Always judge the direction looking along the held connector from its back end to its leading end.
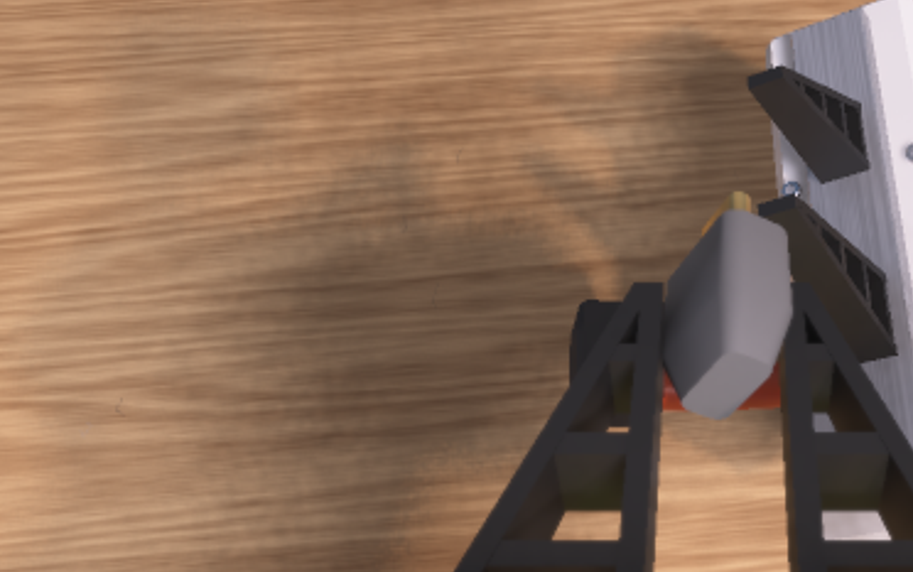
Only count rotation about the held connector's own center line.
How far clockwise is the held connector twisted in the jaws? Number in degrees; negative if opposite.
30
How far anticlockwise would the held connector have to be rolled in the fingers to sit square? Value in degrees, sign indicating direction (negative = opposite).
30
